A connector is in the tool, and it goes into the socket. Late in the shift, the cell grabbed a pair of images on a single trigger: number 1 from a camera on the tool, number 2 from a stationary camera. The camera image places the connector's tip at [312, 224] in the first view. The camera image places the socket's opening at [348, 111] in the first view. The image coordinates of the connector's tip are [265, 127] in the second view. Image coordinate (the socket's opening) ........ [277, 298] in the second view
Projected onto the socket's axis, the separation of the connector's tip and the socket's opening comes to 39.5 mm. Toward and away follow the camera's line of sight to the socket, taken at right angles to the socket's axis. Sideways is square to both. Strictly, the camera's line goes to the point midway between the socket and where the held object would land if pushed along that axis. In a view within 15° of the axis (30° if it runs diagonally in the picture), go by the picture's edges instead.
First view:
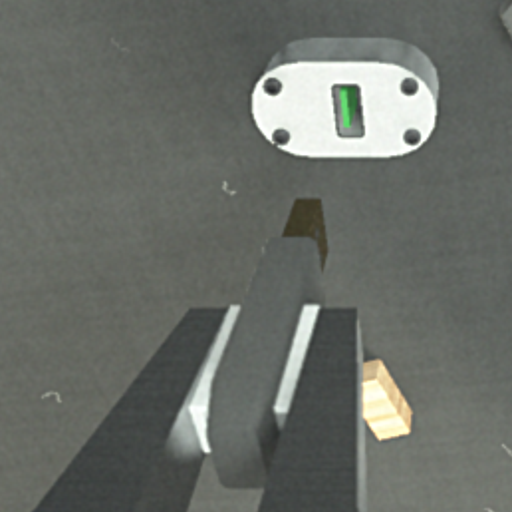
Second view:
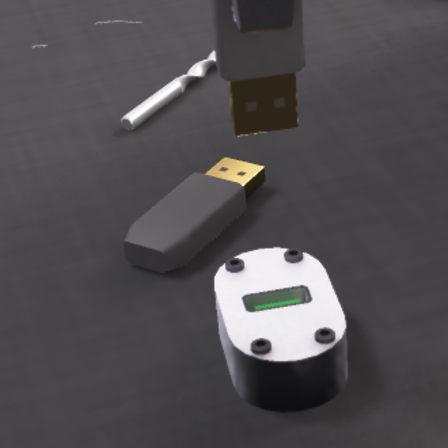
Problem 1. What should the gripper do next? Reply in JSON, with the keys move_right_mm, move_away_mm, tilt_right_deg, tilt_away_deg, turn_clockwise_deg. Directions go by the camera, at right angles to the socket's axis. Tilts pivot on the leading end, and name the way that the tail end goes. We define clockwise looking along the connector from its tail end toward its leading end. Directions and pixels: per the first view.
{"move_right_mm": 0.0, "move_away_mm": -0.1, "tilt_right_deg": 0, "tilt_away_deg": 0, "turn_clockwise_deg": 0}

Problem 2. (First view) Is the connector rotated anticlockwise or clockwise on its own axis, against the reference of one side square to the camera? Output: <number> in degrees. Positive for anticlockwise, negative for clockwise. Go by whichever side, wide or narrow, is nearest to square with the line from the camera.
20
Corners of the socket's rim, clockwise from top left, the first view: [333, 86], [357, 86], [362, 135], [339, 135]
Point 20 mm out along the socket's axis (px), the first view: [332, 161]
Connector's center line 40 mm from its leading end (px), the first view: [248, 426]
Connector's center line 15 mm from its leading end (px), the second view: [259, 52]
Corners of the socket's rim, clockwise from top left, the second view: [244, 296], [304, 287], [309, 300], [249, 310]
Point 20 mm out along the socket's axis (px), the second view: [271, 216]
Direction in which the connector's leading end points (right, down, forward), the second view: [0.06, 0.79, 0.62]
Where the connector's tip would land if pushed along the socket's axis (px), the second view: [277, 298]
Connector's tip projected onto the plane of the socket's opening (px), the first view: [348, 111]

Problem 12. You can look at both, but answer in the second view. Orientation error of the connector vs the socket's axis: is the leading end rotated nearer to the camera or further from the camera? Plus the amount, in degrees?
0°
